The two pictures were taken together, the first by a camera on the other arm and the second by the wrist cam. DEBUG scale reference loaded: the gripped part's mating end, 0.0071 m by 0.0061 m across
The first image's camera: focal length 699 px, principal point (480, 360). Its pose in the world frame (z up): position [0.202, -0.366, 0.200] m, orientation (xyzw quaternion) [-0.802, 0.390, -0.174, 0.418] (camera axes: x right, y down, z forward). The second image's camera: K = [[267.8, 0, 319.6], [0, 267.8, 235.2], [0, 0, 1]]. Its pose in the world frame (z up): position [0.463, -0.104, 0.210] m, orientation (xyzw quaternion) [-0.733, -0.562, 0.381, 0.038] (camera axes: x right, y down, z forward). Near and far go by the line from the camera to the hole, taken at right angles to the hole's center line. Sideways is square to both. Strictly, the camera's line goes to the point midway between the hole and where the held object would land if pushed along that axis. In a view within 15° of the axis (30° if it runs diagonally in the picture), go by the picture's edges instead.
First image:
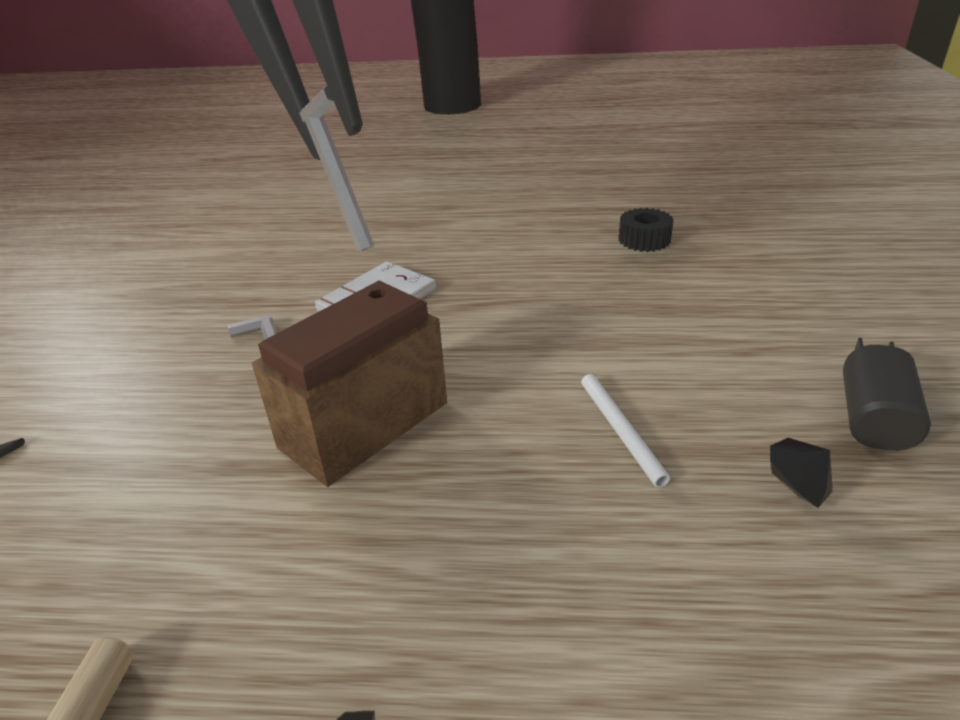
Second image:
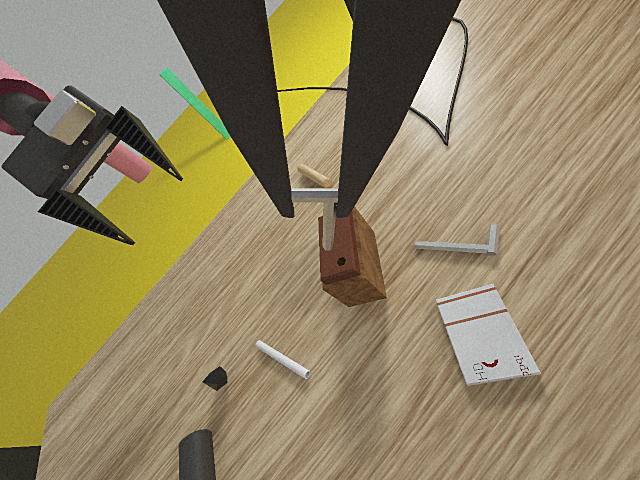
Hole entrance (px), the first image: (377, 293)
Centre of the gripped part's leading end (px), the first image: (366, 249)
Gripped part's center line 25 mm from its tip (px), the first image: (342, 188)
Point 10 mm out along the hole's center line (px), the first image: (373, 272)
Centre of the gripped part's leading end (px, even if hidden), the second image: (327, 246)
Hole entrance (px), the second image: (341, 261)
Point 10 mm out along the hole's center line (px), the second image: (334, 255)
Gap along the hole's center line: 20.7 mm
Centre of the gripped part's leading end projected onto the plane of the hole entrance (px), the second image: (341, 259)
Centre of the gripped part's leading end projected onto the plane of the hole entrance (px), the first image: (373, 295)
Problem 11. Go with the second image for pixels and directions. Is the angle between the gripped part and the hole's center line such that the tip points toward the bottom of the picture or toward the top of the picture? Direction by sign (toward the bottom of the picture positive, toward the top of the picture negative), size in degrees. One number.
+21
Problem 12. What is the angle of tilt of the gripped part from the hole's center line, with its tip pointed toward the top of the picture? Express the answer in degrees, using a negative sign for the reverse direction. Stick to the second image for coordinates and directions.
-21
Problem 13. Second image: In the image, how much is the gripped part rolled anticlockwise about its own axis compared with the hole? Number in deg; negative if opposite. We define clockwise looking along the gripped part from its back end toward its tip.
-3
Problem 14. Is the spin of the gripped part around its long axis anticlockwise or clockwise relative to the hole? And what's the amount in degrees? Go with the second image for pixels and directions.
Clockwise, 3 deg
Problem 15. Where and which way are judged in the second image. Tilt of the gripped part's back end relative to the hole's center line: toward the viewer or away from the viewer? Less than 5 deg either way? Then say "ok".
Toward
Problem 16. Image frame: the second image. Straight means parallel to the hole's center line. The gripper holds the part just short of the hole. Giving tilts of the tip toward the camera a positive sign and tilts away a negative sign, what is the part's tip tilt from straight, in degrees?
-24°
